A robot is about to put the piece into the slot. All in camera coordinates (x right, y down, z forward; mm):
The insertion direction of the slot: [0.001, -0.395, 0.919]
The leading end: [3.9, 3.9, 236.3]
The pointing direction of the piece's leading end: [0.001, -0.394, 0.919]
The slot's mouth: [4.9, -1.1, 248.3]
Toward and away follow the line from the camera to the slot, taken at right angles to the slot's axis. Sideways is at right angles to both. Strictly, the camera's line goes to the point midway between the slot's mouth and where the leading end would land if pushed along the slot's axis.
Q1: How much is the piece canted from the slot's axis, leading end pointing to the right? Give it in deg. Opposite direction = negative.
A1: 0

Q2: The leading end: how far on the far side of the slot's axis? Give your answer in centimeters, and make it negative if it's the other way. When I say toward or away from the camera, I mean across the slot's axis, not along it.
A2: 0.0

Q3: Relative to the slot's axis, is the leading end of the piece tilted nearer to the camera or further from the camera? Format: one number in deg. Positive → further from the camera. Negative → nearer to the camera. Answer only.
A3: 0

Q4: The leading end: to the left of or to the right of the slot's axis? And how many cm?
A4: Left, 0.1 cm
